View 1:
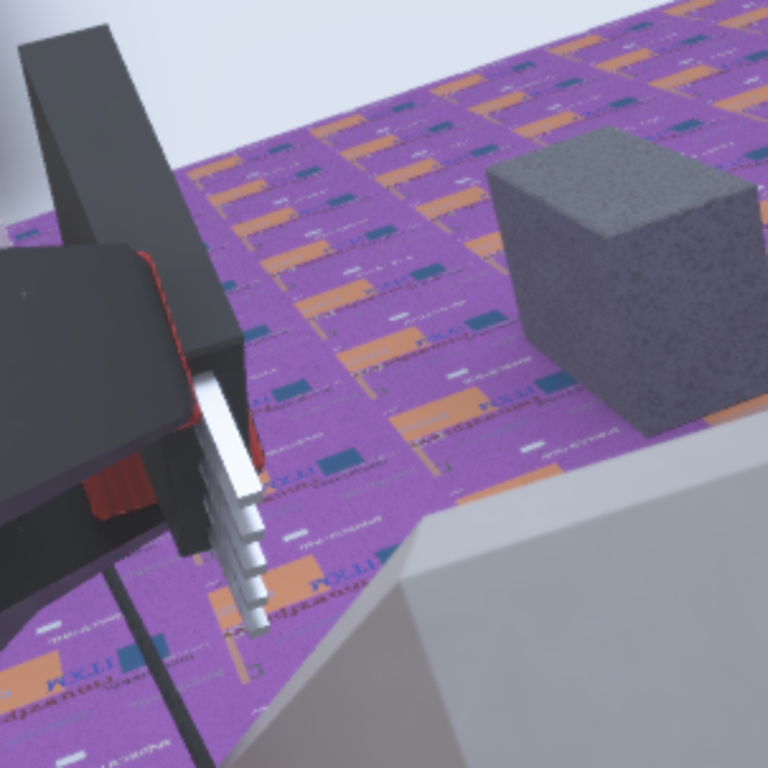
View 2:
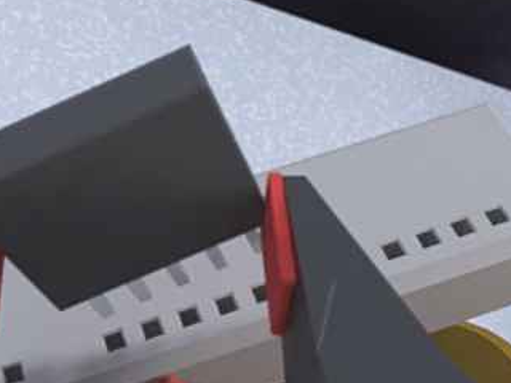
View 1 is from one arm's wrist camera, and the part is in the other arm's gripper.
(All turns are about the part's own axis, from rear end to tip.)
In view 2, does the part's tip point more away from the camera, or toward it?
Away

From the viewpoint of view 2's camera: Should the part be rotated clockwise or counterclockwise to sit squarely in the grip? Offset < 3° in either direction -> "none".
Clockwise

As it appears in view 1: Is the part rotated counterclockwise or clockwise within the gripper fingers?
Clockwise

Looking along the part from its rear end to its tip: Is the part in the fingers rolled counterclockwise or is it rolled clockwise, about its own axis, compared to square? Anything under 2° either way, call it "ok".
Counterclockwise

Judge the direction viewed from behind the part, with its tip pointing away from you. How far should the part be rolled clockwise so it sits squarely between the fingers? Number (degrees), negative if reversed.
15
